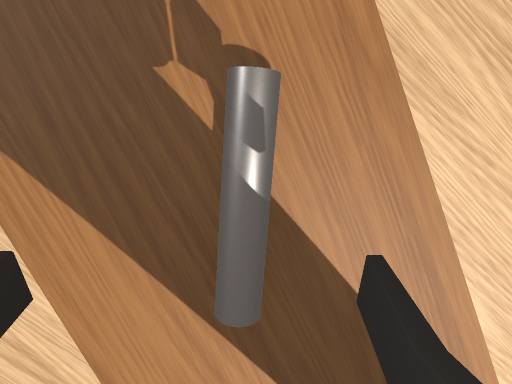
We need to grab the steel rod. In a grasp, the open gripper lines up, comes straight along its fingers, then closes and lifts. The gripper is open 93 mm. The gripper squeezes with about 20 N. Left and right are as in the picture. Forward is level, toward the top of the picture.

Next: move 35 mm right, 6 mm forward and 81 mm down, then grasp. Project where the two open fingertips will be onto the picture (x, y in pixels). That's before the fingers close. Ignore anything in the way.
(200, 192) and (376, 194)

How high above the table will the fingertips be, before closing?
13 mm

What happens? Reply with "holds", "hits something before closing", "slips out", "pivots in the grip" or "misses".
holds

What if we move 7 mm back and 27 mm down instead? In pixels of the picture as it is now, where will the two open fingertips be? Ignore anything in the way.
(80, 258) and (335, 261)
